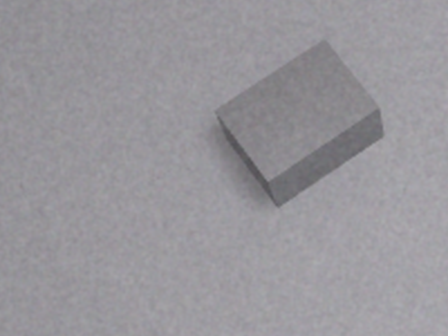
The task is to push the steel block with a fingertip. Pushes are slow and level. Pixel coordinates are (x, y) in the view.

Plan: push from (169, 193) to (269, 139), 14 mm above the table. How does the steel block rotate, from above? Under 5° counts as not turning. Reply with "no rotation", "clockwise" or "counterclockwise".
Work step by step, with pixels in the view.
In the view, it goes mostly right.
The center of mass is at (301, 123).
The push's line passes through the center of mass.
Pushing right, through the center of mass, slides it with almost no turn.
Answer: no rotation
